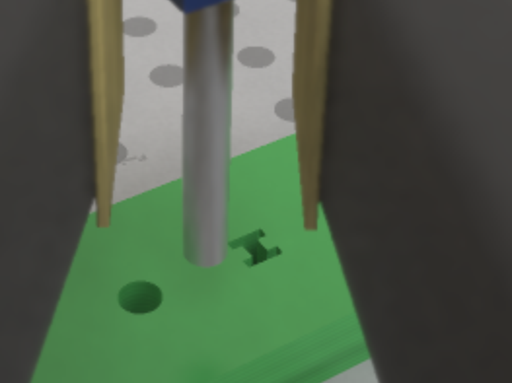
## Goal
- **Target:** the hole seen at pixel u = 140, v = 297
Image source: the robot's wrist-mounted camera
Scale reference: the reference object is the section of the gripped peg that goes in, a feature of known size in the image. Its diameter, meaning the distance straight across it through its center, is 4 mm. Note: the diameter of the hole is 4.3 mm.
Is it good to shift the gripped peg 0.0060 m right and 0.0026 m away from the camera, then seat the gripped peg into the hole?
Not yet. That move goes the wrong way. Move the gripped peg 0.0060 m left and 0.0026 m away from the camera. Then push it straight in.
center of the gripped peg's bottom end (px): (205, 250)
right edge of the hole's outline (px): (162, 297)
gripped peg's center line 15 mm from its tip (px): (206, 117)
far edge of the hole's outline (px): (140, 280)
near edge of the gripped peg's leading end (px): (205, 267)
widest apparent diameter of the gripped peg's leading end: 45 px
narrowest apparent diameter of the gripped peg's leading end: 32 px
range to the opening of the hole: 12.4 cm
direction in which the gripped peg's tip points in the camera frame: [0.00, 0.84, 0.54]
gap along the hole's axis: 0.0082 m
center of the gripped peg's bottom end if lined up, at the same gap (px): (138, 231)
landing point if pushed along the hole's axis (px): (204, 316)
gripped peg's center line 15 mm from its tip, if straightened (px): (206, 116)
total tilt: 0°
